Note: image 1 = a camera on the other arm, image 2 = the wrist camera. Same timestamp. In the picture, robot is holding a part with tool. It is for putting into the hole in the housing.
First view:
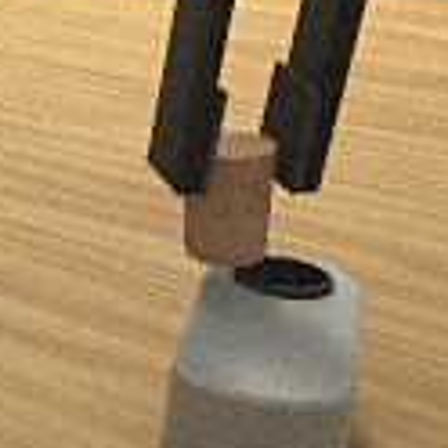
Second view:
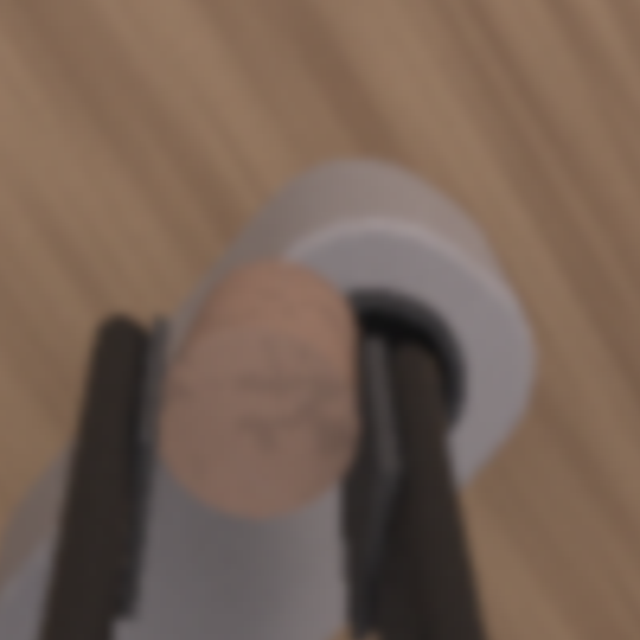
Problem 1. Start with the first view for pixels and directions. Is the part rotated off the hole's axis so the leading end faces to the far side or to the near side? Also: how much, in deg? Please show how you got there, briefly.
If it were straight, the part would be seen about 71° from end-on
It's seen about 68° from end-on
Its tail end leans 71 - 68 = 3° to the near side, so its leading end points to the far side
Final answer: Far side, 3°
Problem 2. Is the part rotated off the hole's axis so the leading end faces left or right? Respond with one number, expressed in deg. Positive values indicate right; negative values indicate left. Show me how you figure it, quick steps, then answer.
Leading end at (225, 251)
20 mm back along its center line: (229, 154)
If it were straight, that would be at (239, 154)
The difference has a component of 9.3 px left
At about 5.44 px/mm, that's 9.3 / 5.44 = 1.7 mm
Its tail end leans asin(1.7 / 20) = 5° that way, so its leading end points right
Final answer: +5
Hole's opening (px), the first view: (283, 272)
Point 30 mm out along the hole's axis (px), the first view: (308, 123)
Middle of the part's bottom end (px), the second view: (274, 335)
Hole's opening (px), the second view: (371, 387)
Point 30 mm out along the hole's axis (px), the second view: (401, 522)
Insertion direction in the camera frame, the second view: [-0.02, -0.23, 0.97]
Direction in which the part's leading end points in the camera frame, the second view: [0.08, -0.22, 0.97]
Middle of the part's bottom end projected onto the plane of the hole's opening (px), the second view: (274, 326)
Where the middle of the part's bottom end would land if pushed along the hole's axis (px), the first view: (223, 264)
